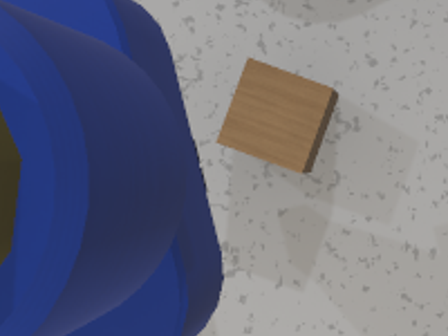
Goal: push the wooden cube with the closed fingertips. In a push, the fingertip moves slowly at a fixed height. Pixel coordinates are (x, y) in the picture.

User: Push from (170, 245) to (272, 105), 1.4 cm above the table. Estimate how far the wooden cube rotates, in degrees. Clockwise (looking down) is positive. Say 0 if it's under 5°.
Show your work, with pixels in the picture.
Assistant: In the picture, it goes mostly up.
The center of mass is at (280, 117).
The push's line passes left of the center of mass.
Pushing up, left of the center of mass, turns it clockwise.
Answer: 53
